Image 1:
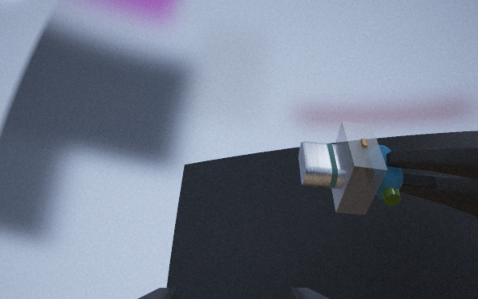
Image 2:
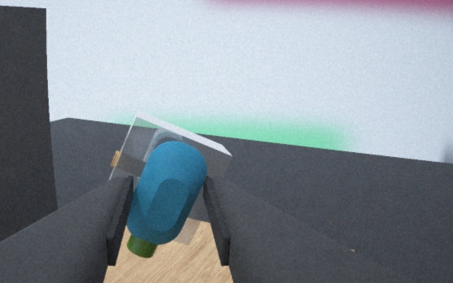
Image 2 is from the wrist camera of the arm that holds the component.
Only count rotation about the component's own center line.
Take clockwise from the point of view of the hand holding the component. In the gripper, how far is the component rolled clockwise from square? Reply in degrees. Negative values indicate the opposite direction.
23
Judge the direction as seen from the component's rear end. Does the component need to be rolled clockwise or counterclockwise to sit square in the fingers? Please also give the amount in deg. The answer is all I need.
counterclockwise, 23 degrees
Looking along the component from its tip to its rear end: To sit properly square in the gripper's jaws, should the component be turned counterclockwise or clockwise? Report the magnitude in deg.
clockwise, 23 degrees
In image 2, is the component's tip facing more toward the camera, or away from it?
away
